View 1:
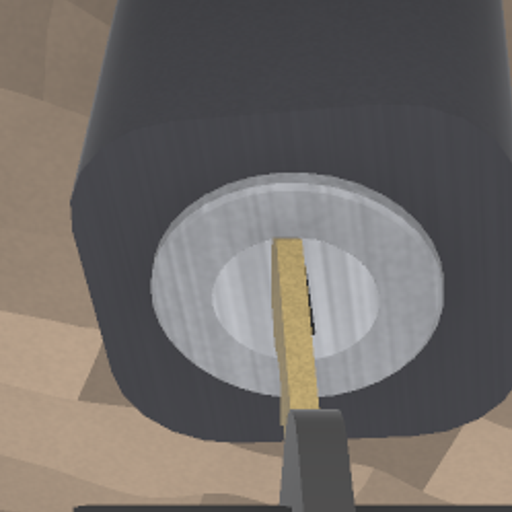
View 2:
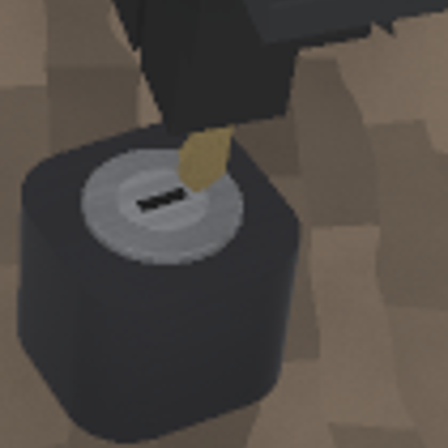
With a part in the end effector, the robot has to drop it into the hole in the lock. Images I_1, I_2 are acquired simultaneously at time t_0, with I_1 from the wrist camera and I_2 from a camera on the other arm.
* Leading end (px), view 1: (284, 247)
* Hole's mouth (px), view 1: (295, 300)
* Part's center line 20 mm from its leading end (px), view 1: (302, 451)
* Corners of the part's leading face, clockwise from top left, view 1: (272, 237), (297, 237), (295, 257), (271, 257)
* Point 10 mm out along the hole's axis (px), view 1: (289, 394)
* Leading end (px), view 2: (197, 186)
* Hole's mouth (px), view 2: (162, 199)
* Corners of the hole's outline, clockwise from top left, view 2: (135, 202), (181, 187), (189, 197), (143, 212)
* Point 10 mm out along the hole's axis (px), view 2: (167, 145)
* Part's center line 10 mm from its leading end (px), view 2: (205, 137)
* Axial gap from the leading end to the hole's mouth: 0.03 cm
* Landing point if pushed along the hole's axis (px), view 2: (197, 187)
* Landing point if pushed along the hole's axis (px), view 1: (284, 245)
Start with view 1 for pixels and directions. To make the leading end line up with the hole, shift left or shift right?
Right
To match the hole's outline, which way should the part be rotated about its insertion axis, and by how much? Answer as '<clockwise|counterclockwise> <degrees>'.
counterclockwise 10
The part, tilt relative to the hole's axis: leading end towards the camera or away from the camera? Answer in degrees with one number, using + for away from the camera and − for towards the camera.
-1
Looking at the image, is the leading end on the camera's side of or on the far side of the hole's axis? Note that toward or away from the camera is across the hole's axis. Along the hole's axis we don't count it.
Camera's side
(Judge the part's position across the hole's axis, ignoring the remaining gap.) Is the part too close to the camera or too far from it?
Too close
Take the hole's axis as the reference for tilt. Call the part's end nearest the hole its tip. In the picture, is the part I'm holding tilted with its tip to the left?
Yes
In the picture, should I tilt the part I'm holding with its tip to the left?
No
